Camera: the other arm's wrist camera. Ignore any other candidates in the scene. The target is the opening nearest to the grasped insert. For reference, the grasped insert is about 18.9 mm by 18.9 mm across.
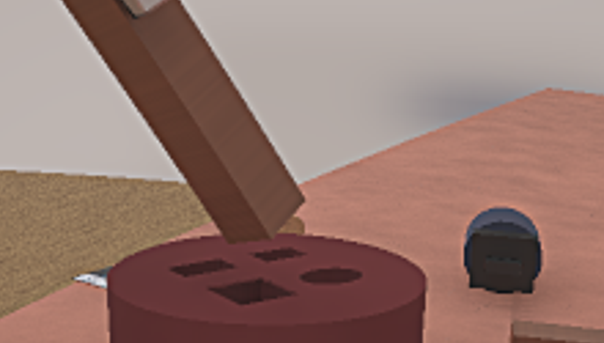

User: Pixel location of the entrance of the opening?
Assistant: x=252, y=290
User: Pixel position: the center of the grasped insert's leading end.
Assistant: x=267, y=222
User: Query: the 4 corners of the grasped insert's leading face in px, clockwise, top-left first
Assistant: x=263, y=206, x=306, y=200, x=271, y=239, x=228, y=244
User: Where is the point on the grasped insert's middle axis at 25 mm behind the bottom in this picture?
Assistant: x=223, y=154
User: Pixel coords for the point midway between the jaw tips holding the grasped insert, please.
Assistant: x=134, y=13
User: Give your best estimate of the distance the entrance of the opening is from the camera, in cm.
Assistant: 29.6 cm
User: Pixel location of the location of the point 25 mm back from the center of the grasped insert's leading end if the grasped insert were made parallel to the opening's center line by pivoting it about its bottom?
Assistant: x=267, y=139
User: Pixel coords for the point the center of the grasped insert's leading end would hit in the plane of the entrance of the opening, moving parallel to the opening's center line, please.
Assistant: x=266, y=292
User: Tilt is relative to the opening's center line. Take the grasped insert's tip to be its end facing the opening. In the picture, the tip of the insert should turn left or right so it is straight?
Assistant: left
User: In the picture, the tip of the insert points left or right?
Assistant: right
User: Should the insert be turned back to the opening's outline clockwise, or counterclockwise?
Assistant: clockwise
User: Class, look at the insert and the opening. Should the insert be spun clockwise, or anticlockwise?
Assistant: clockwise
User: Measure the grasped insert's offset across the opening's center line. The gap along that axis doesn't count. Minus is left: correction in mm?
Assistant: -4 mm
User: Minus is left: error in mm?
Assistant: 4 mm
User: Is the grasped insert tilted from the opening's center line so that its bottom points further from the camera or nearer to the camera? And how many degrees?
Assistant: 11° further
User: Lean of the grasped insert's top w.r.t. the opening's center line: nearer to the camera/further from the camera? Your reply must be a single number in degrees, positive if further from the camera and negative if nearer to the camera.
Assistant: -11
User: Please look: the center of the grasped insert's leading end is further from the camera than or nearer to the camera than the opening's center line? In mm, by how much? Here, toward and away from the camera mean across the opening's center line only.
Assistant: Unclear from this view: somewhere between 4 mm nearer and 8 mm further. A closer look or another angle would help.
